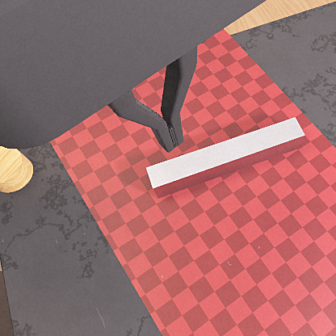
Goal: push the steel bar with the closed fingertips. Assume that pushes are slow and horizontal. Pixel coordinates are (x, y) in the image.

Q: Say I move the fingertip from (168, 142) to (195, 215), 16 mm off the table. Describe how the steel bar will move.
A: It slides, and turns counterclockwise by about 35° (seen from above).
